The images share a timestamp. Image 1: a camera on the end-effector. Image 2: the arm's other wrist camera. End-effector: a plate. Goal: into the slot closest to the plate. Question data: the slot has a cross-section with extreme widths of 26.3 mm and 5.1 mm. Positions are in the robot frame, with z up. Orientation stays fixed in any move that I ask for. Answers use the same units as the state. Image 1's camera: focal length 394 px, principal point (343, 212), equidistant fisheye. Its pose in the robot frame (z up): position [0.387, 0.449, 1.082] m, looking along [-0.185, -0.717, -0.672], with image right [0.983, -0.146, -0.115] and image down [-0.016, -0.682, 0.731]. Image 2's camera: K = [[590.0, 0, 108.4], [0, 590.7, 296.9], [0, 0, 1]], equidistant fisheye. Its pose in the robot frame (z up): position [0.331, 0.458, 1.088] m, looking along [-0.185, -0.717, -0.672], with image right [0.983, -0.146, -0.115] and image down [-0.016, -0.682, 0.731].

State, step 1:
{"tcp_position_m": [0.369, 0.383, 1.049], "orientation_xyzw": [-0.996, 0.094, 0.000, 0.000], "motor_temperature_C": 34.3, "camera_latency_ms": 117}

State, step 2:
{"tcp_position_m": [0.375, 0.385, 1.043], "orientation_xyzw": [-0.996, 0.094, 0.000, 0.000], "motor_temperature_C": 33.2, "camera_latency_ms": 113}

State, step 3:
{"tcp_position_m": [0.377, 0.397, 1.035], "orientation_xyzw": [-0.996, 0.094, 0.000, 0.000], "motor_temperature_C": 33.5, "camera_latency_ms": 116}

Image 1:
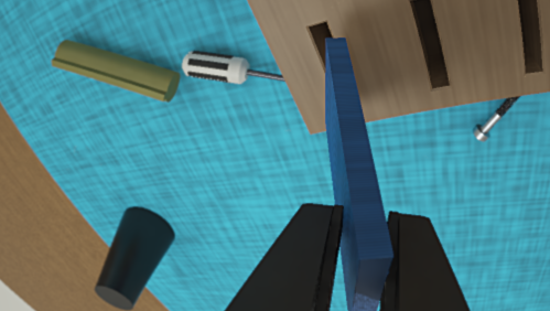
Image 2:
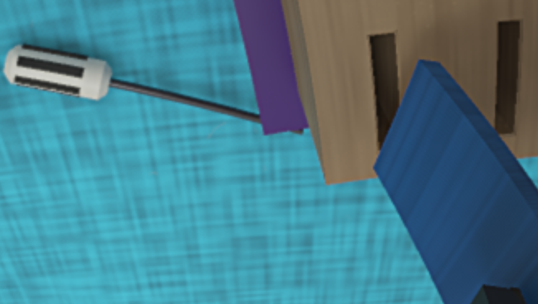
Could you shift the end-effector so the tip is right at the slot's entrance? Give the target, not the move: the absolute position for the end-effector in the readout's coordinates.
[0.376, 0.397, 1.027]
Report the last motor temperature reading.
33.5 C
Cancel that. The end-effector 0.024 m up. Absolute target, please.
[0.377, 0.397, 1.059]
